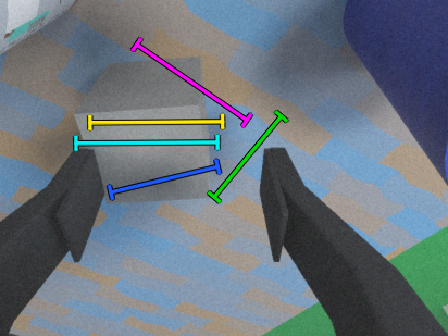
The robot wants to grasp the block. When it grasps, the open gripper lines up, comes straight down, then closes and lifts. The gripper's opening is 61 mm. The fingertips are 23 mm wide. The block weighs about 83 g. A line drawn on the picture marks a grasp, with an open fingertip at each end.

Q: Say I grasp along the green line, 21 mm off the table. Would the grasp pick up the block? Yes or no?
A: No
